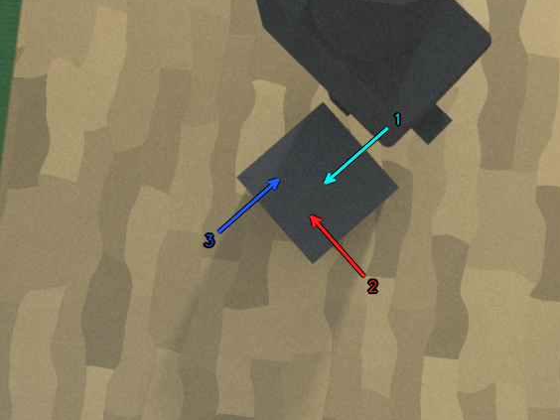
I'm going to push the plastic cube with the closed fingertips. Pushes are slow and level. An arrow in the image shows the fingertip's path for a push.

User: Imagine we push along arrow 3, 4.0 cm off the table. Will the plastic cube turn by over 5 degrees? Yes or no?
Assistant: Yes
